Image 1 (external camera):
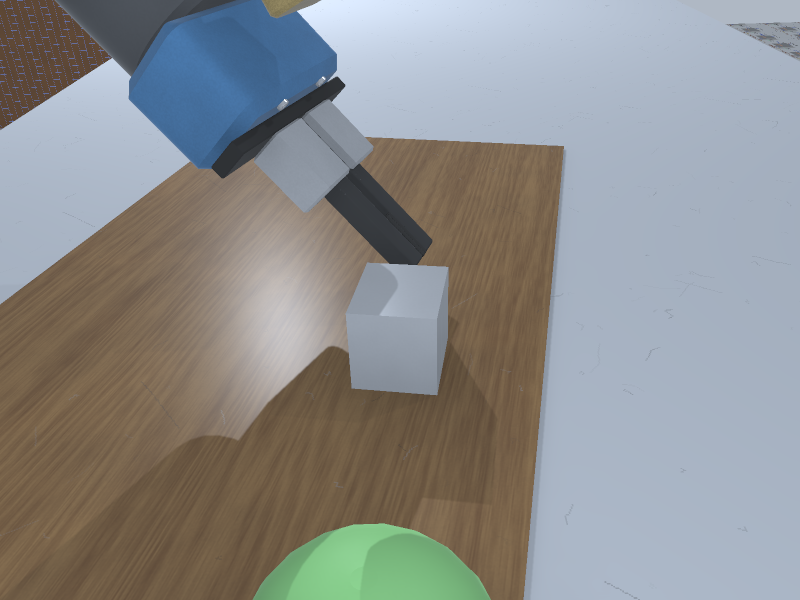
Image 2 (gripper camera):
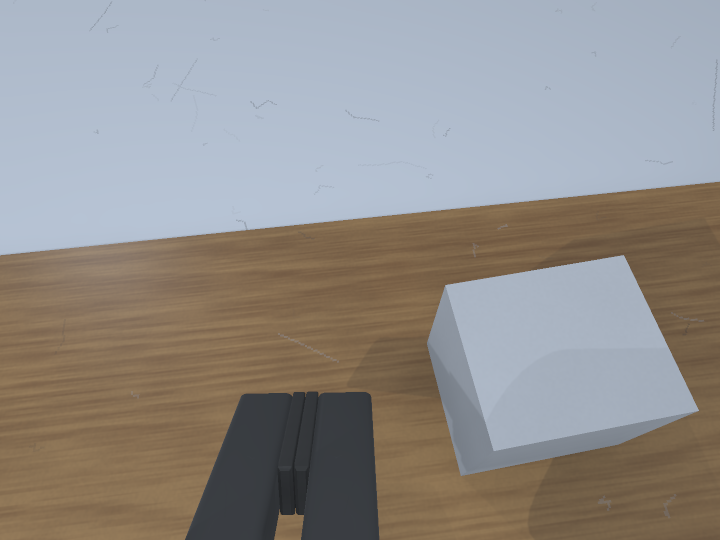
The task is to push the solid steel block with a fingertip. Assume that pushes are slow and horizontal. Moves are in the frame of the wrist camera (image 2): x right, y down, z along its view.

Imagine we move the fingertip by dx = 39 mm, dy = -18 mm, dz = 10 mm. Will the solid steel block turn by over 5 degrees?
Yes.
